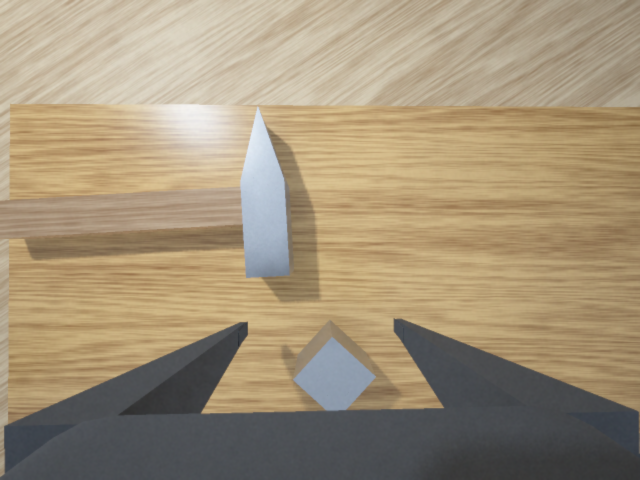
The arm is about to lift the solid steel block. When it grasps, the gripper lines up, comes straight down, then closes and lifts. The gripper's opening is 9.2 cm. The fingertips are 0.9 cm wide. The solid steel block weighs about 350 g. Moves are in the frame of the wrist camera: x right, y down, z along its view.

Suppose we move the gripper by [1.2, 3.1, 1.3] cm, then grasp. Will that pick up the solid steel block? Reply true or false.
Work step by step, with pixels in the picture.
Open fingertips: [271, 366] and [405, 363]
Their height above the table: 1.8 cm
Way in: clear.
The fingers overlap it by 1.6 cm from their tips.
Width at the pads: 5.0 cm
Once gripped, the pads press on it head-on.
Weight: about 350 g
Center of mass: [333, 364], 0.1 cm horizontally from the middle of where it's gripped
The pads can hold that.
Answer: true
